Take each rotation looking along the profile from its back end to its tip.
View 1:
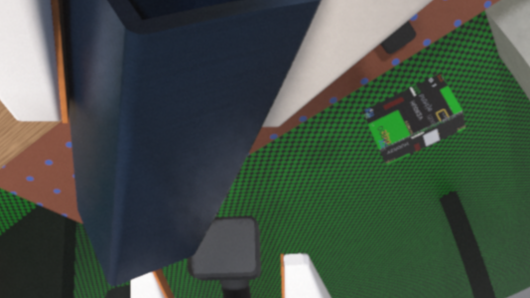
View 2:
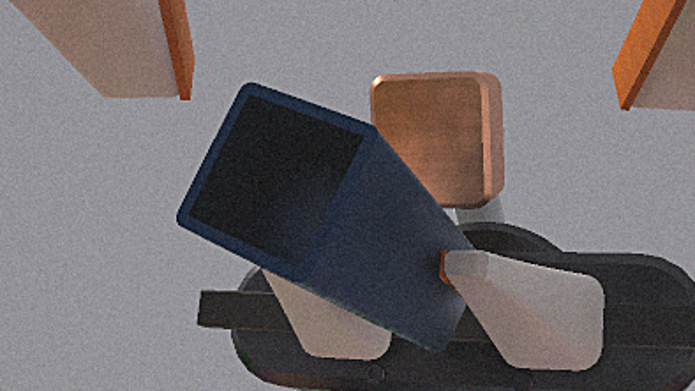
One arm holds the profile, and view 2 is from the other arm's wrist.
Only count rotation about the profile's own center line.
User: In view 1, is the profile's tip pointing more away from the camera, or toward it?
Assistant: away

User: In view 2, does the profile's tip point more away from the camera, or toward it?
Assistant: toward

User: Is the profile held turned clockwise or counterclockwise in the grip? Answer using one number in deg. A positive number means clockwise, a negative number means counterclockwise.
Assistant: -22
